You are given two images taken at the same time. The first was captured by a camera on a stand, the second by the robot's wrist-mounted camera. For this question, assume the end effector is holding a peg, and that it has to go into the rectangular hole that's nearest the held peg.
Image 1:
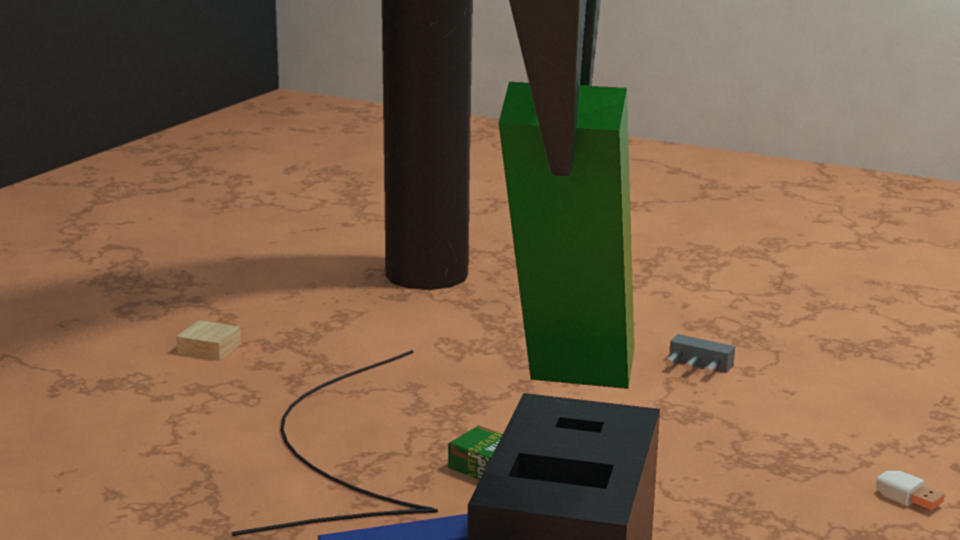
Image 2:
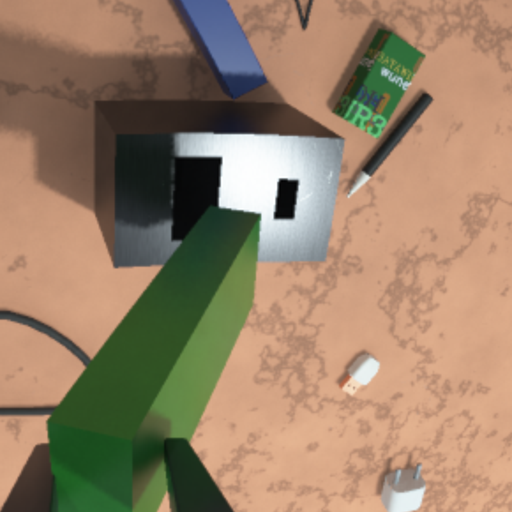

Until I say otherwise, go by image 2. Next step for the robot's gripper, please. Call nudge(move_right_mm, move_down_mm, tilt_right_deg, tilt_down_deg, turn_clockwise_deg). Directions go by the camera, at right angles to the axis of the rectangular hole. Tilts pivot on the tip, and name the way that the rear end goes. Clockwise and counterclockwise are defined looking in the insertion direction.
nudge(-2.7, -6.5, 30, 0, 2)

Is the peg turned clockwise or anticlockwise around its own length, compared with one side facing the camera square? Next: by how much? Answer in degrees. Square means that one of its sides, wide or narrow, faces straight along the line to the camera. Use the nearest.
24° anticlockwise
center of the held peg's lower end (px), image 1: (582, 364)
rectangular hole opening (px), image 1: (561, 470)
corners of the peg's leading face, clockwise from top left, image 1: (538, 340), (634, 349), (628, 389), (530, 379)
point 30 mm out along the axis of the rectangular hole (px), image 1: (563, 404)
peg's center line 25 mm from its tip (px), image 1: (579, 326)
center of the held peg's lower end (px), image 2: (232, 255)
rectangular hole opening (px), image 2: (196, 199)
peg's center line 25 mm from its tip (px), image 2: (217, 282)
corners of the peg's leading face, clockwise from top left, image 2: (210, 205), (261, 213), (253, 304), (205, 295)
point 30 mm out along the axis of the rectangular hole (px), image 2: (214, 224)
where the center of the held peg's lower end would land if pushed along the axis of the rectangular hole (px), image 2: (201, 212)
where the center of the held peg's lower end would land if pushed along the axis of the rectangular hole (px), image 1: (578, 469)

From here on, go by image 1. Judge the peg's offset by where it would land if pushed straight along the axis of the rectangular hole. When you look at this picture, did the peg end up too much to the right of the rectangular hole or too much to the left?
right
